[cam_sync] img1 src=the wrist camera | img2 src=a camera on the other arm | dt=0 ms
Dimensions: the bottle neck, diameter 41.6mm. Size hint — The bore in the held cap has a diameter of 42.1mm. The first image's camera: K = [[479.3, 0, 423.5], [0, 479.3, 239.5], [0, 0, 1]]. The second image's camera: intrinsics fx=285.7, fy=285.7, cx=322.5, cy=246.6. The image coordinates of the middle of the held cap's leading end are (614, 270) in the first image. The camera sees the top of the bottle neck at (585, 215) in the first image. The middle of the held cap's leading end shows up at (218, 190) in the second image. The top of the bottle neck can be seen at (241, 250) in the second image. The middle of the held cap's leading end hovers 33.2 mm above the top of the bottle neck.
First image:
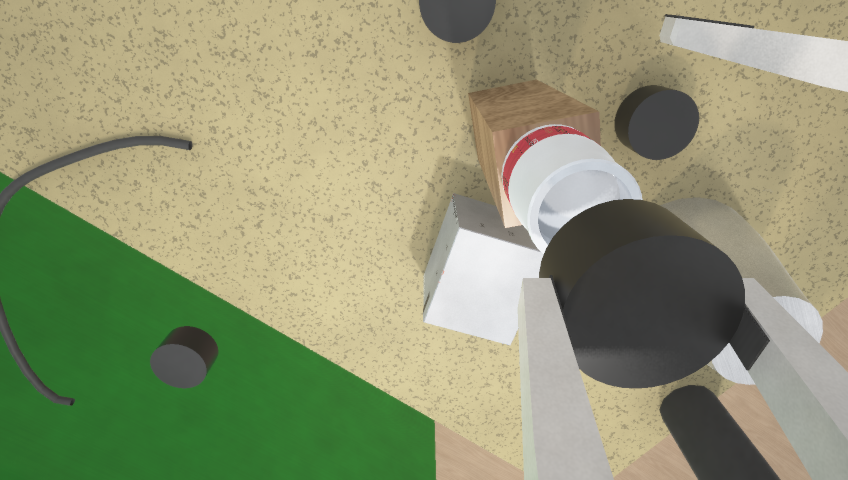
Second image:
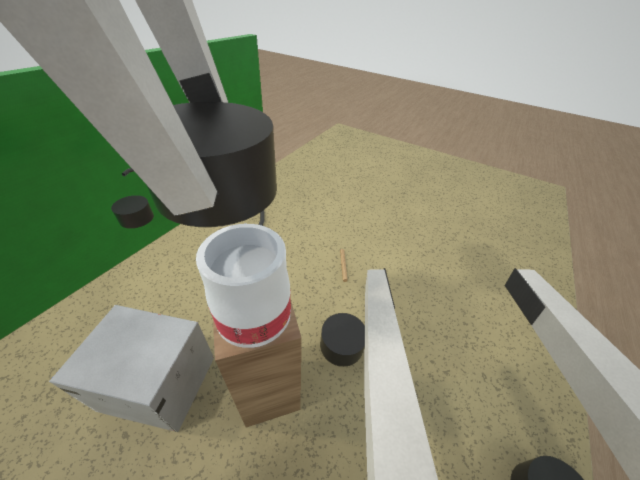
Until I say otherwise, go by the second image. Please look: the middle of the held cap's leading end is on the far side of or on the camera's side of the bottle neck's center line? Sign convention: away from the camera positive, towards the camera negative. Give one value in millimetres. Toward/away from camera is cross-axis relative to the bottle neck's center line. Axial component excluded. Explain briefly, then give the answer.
The second image: leading end at (218, 190), bottle neck at (241, 250)
The first image: leading end at (614, 270), bottle neck at (585, 215)
Let g be the gap along the axis, d the offset away from the second image's camera, and s the offset to the right in the second image
s ≈ -4.4 mm
In the second image it looks 25.0 mm out along the axis: 0.72 g + 0.69 d + 0.01 s = 25.0
In the first image it looks 18.4 mm out along the axis: 0.47 g - 0.43 d - 0.77 s = 18.4
Solving: g = 33.3 mm, d = 1.5 mm
Final answer: 1.5
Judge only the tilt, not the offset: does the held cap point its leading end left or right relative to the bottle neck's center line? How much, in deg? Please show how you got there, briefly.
Leading end at (218, 190)
20 mm back along its center line: (207, 141)
If it were straight, that would be at (207, 141)
The difference has a component of 0.0 px left
At about 3.04 px/mm, that's 0.0 / 3.04 = 0.0 mm
Its tail end leans asin(0.0 / 20) = 0° that way
Final answer: 0°
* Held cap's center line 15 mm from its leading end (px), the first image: (634, 296)
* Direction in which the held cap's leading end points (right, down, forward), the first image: [0.00, -0.41, 0.91]
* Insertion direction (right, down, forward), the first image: [0.00, -0.41, 0.91]
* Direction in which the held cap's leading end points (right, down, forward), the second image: [-0.06, 0.72, 0.69]
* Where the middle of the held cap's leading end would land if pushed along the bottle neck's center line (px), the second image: (231, 249)
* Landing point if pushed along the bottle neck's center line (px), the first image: (582, 227)
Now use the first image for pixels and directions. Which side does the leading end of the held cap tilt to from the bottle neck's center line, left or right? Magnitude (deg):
0°
